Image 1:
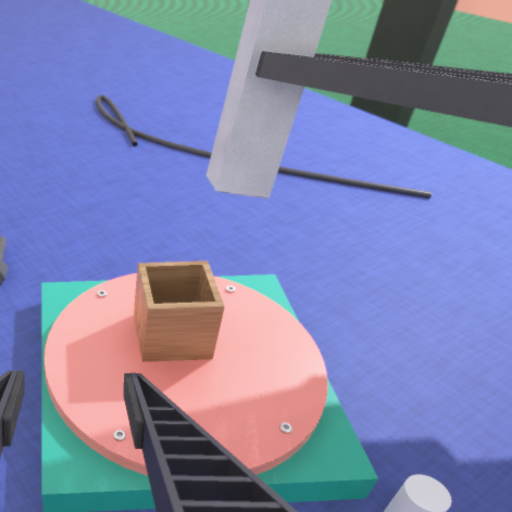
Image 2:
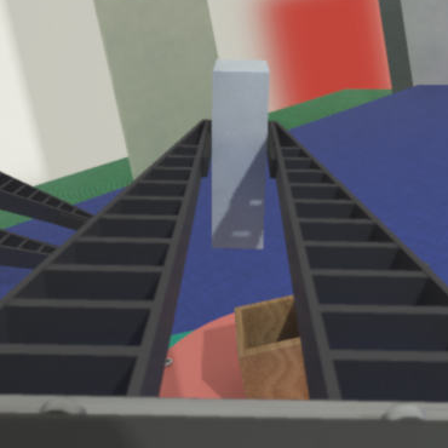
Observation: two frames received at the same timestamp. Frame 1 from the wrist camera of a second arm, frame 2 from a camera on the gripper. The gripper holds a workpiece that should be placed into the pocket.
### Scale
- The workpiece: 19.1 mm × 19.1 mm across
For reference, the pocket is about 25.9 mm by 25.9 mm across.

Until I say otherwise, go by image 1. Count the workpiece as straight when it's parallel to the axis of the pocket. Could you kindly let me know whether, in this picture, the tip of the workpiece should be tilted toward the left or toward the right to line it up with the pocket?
The tip should be tilted toward the right.
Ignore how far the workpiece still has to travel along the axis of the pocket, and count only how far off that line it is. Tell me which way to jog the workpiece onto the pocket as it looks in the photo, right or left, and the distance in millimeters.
Left, 15.3 millimeters
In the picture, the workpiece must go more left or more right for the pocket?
More left
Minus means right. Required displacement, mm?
15.3 mm
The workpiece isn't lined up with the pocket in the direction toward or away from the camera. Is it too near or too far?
Too near
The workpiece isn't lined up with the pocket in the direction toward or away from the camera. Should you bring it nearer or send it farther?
Farther
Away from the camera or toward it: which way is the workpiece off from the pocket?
toward
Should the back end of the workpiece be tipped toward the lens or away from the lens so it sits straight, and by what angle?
Toward the lens, 13°
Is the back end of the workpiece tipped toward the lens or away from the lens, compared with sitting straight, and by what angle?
Away from the lens, 13°
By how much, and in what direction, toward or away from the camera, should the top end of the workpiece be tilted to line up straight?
13° toward the camera
